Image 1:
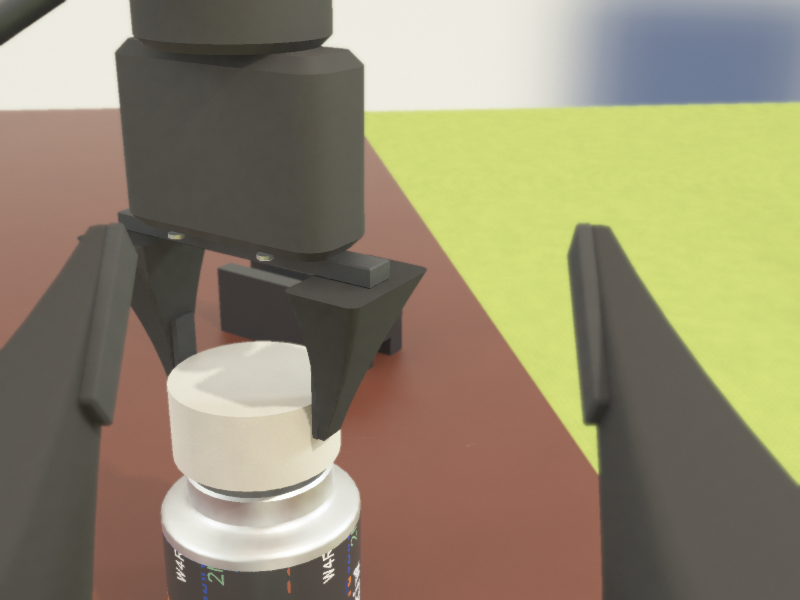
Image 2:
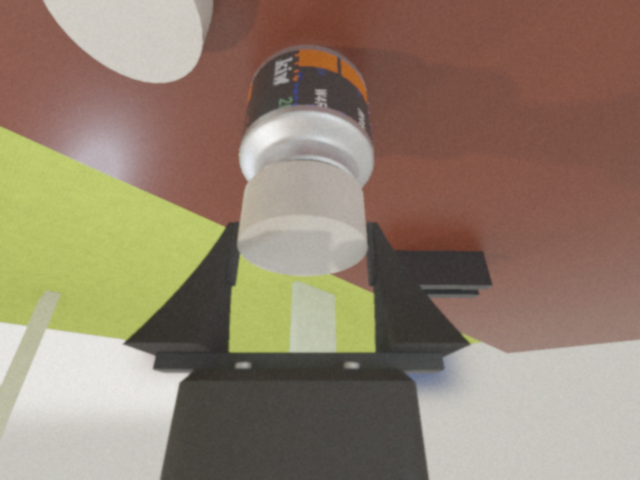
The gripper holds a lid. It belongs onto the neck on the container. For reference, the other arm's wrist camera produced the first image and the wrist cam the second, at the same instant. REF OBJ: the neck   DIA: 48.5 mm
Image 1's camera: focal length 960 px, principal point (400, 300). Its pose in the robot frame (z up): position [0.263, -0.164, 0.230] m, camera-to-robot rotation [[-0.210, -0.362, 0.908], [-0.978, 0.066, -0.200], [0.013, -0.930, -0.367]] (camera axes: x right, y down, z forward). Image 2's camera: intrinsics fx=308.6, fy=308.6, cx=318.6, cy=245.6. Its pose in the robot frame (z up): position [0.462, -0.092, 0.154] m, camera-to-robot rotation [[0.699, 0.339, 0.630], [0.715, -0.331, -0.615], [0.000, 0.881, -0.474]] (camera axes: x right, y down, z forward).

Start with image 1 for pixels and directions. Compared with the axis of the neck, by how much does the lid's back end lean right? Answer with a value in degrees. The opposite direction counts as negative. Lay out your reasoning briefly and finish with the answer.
Leading end at (257, 446)
20 mm back along its center line: (255, 391)
If it were straight, that would be at (255, 391)
The difference has a component of 0.0 px right
At about 3.17 px/mm, that's 0.0 / 3.17 = 0.0 mm
Its back end leans asin(0.0 / 20) = 0° that way
Final answer: 0
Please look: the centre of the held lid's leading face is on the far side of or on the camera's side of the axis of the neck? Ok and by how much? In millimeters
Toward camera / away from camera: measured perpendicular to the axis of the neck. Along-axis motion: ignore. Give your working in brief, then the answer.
Image 1: leading end at (257, 446), neck at (259, 458)
Image 2: leading end at (304, 201), neck at (306, 194)
Let g be the gap along the axis, d the offset away from image 1's camera, and s the offset to the right in image 1
s ≈ -0.5 mm
In image 1 it looks 4.0 mm out along the axis: 0.86 g + 0.51 d = 4.0
In image 2 it looks -0.9 mm across the axis (right is positive): 0.7 d - 0.72 s = -0.9
Solving: g = 5.7 mm, d = -1.8 mm
Final answer: Camera's side, 1.8 mm
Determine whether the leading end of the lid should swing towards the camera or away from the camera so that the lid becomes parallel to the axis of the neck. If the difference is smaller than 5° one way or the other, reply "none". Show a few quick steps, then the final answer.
If it were straight, the lid would be seen about 60° from end-on
It's seen about 60° from end-on
Its back end leans 60 - 60 = 0°
Final answer: none
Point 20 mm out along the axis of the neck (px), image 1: (257, 405)
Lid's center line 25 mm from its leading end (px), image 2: (302, 249)
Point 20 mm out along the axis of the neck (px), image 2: (305, 230)
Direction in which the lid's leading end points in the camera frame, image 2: [0.00, -0.88, 0.47]
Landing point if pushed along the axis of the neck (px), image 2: (304, 191)
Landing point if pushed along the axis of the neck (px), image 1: (258, 461)
